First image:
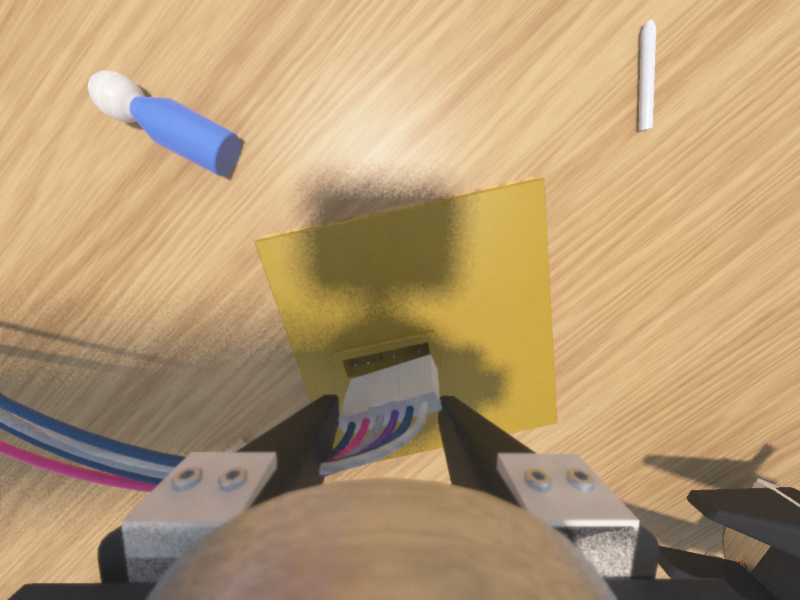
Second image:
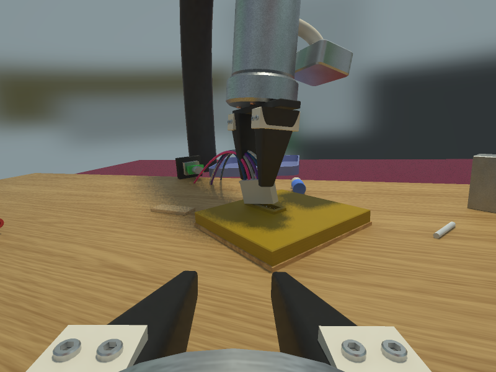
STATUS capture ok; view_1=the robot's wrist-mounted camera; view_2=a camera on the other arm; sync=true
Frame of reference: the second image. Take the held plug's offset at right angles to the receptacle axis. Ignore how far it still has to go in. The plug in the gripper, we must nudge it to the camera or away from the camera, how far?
Away from the camera, 4.7 mm.
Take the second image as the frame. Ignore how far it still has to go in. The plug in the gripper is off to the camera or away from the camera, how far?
To the camera, 4.7 mm.
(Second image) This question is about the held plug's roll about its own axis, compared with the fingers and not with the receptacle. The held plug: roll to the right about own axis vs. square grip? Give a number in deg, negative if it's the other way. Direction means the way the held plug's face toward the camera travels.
24
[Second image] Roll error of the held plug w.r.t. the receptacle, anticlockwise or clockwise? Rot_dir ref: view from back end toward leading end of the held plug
anticlockwise
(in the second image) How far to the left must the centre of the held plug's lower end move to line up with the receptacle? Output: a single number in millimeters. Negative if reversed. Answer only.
-3.6
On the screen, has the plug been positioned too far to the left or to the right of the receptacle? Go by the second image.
It has been positioned too far to the left.
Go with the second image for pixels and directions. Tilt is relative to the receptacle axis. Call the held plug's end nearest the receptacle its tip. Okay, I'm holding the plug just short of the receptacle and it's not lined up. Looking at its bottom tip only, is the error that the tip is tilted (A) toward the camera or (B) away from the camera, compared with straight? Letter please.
A
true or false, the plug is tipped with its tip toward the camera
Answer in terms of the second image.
true
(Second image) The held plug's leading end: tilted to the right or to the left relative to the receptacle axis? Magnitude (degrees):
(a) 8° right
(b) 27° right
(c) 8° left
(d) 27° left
a
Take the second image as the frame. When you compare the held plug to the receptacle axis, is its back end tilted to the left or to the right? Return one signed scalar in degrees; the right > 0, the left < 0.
-8
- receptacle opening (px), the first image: (387, 360)
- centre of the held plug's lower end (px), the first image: (393, 374)
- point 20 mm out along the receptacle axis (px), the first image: (388, 385)
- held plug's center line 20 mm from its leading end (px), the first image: (389, 405)
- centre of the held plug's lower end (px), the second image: (260, 202)
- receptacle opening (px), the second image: (264, 204)
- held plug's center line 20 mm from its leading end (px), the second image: (256, 183)
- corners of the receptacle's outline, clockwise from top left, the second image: (249, 201), (256, 199), (280, 207), (274, 209)
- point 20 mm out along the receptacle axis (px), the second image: (263, 185)
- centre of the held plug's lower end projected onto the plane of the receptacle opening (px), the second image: (260, 205)
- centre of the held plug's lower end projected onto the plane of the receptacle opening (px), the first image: (393, 370)
